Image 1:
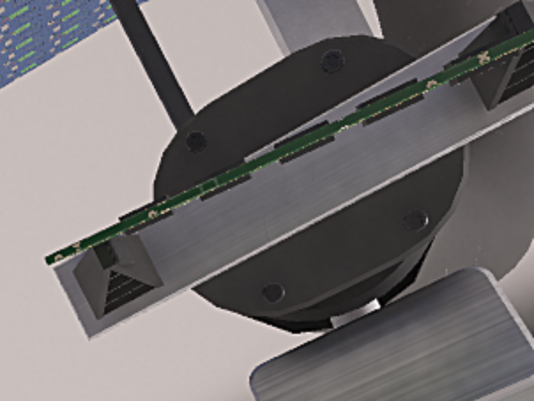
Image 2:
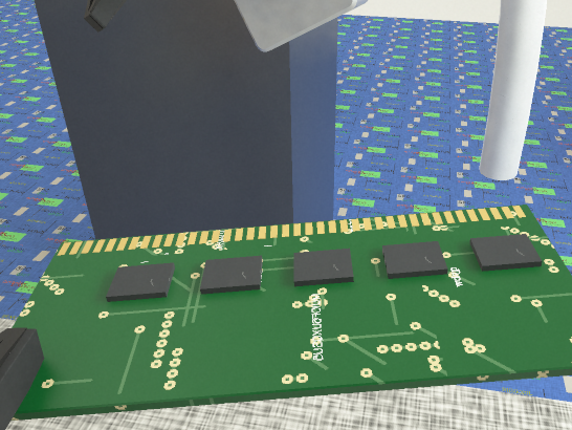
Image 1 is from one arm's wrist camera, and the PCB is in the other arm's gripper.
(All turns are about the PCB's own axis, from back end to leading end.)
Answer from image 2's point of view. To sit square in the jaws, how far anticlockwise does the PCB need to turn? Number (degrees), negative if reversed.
-5

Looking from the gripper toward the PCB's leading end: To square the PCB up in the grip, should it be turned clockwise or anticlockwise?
clockwise

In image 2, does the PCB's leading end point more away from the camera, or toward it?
away

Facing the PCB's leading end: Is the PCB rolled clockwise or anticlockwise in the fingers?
clockwise

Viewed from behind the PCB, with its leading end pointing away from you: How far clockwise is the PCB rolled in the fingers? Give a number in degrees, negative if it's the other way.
-5
